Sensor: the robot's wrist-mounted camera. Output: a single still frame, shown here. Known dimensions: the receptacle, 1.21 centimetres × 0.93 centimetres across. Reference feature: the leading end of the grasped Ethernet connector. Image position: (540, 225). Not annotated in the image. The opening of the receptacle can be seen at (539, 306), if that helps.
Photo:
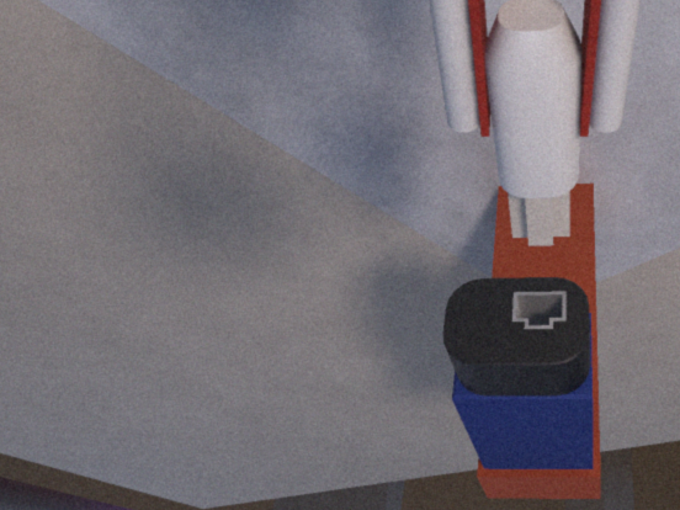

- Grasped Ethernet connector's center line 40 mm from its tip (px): (533, 62)
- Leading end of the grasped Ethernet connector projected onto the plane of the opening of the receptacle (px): (551, 322)

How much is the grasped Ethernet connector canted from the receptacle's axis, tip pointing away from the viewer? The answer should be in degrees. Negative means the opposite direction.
-1

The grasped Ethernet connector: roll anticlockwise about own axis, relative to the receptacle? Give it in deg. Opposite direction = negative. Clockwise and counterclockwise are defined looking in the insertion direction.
2

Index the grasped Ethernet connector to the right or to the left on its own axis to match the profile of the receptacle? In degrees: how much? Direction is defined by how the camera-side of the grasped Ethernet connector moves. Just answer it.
Left, 2°

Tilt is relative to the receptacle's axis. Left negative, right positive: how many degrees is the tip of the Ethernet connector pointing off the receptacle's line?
-2°

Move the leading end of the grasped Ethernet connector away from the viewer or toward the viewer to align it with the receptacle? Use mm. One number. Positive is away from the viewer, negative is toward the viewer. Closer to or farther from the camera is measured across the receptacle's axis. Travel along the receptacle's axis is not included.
5

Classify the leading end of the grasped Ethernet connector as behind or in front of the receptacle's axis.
In front
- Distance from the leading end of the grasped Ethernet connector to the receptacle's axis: 6 mm
